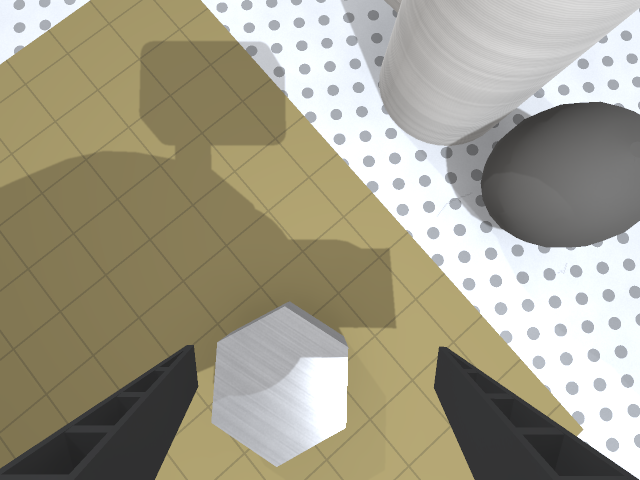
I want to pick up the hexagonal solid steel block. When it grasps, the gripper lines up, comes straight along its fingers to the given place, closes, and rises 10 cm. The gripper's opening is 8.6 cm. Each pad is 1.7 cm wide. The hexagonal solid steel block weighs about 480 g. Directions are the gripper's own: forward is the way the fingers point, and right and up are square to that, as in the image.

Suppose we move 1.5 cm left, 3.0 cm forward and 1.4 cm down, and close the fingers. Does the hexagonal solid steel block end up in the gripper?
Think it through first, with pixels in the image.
Open fingertips: [193, 348] and [376, 349]
Their height above the table: 1.3 cm
Way in: clear.
The fingers overlap it by 1.2 cm from their tips.
Width at the pads: 5.7 cm
Once gripped, the pads press on it head-on.
Weight: about 480 g
Center of mass: [283, 375]
The pads can hold that.
Answer: Yes.

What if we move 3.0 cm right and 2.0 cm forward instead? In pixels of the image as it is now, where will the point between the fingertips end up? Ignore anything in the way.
[388, 335]
